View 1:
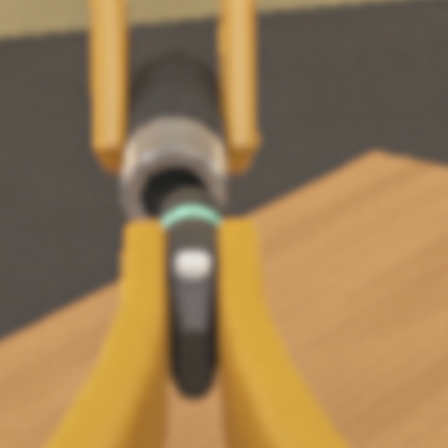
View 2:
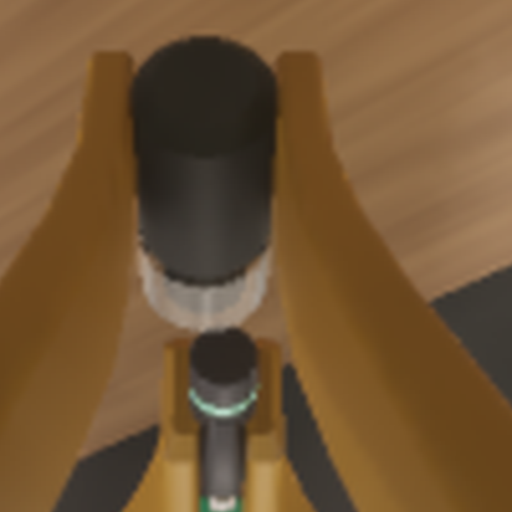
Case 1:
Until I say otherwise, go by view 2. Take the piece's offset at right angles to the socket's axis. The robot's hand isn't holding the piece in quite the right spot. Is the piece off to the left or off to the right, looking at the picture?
It's off to the right.
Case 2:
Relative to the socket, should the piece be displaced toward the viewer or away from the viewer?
Away from the viewer
